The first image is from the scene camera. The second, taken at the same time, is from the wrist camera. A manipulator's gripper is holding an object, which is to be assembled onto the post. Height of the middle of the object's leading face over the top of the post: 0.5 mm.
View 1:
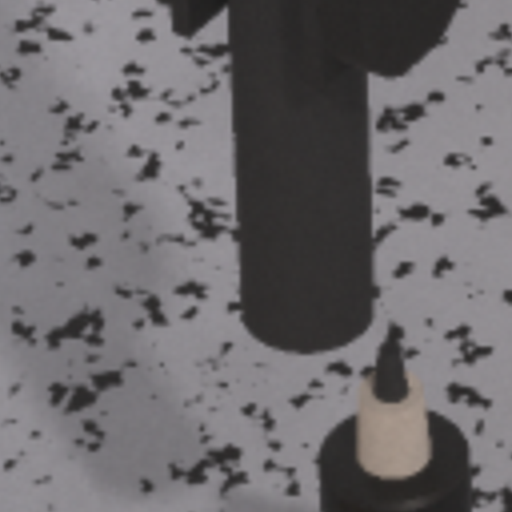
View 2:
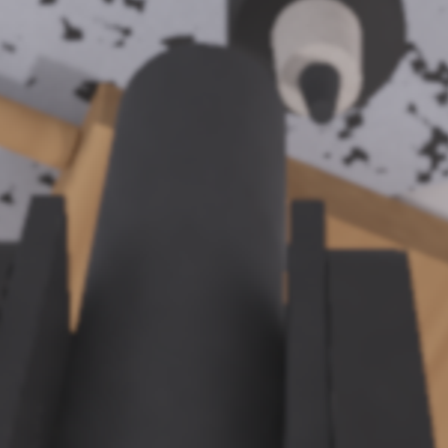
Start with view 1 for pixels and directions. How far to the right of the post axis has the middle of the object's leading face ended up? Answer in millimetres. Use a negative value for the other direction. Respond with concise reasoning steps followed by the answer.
Leading end at (308, 313), post at (389, 349)
Gap along the axis ≈ 0.5 mm
Pushed straight on, it lands at (308, 318)
Its miss has a component of 78.7 px to the left
Scale that way ≈ 11.46 px/mm
Offset = 78.7 / 11.46 = 6.9 mm
=> -6.9

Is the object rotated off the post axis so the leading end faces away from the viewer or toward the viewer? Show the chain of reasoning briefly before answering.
If it were straight, the object would be seen about 48° from end-on
It's seen about 51° from end-on
Its tail end leans 51 - 48 = 3° away from the viewer, so its leading end points toward the viewer
=> Toward

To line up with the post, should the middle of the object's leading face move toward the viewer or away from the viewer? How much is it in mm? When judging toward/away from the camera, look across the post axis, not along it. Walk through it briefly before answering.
View 1: leading end at (308, 313), post at (389, 349)
View 2: leading end at (202, 121), post at (322, 112)
Let g be the gap along the axis, d the offset away from view 1's camera, and s the offset to the right in view 1
s ≈ -6.9 mm
In view 1 it looks 3.4 mm out along the axis: 0.74 g + 0.68 d + 0.01 s = 3.4
In view 2 it looks -0.1 mm out along the axis: 0.44 g - 0.77 d - 0.46 s = -0.1
Solving: g = 0.5 mm, d = 4.5 mm
=> 4.5 mm toward

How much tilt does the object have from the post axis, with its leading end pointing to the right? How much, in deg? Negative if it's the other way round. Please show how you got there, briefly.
Leading end at (308, 313)
30 mm back along its center line: (297, 33)
If it were straight, that would be at (292, 47)
The difference has a component of 5.9 px to the right
At about 11.85 px/mm, that's 5.9 / 11.85 = 0.5 mm
Its tail end leans asin(0.5 / 30) = 1° that way, so its leading end points to the left
=> -1
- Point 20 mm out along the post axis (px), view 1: (380, 173)
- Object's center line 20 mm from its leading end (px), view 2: (188, 253)
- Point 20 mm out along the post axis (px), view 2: (333, 261)
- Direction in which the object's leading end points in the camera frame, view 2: [0.02, -0.52, 0.85]
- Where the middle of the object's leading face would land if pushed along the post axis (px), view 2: (202, 118)
